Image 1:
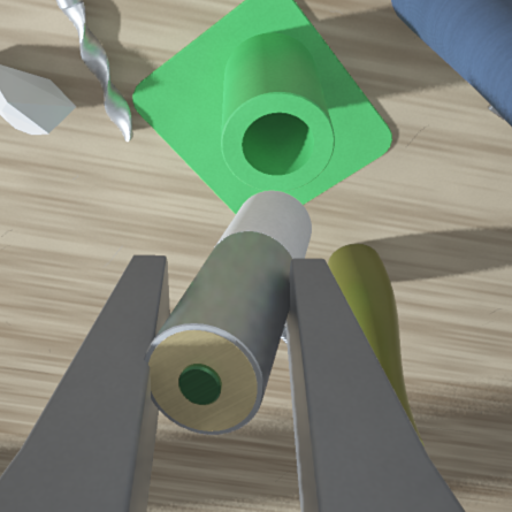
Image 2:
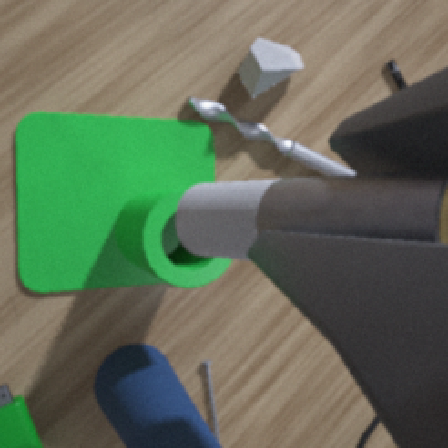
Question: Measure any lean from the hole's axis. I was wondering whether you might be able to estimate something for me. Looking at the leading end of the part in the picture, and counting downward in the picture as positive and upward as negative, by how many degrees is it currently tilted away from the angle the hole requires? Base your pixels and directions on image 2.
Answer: +3.8°

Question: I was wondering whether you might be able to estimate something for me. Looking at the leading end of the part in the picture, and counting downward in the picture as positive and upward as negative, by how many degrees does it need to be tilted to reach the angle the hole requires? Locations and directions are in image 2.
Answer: -3.8°

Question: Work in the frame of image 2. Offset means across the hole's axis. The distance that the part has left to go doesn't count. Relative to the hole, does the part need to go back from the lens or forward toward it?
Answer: Back from the lens, 6.3 mm.

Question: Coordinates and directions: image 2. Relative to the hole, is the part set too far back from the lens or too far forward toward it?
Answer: Too far forward toward the lens, 6.3 mm.

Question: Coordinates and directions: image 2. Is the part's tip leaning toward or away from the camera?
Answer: It's leaning toward the camera.

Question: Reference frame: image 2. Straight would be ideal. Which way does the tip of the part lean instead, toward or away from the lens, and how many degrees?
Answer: Toward the lens, 19.4°

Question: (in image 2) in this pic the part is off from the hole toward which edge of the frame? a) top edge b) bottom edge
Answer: a

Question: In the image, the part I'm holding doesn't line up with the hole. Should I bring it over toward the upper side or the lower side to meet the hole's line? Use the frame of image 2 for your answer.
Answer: lower

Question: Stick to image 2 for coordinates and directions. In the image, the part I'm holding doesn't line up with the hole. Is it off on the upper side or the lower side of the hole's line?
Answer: upper
